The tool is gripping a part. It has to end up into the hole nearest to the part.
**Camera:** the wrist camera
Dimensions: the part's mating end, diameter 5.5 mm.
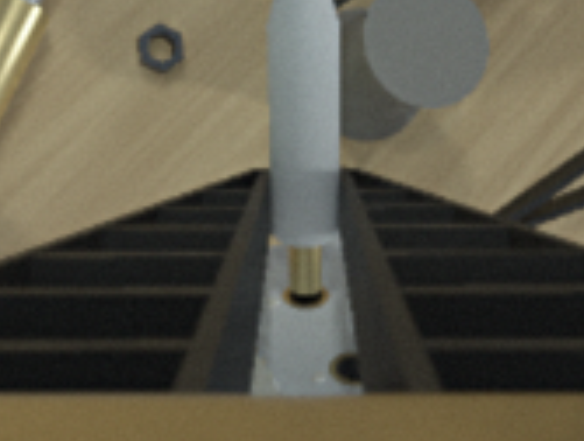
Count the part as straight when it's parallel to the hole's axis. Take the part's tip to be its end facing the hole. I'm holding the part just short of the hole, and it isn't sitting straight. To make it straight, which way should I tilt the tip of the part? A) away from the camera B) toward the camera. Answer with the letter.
A

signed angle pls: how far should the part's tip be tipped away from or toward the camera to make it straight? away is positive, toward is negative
+3°

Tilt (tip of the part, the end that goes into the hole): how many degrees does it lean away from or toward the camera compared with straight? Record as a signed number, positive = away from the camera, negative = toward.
-3°
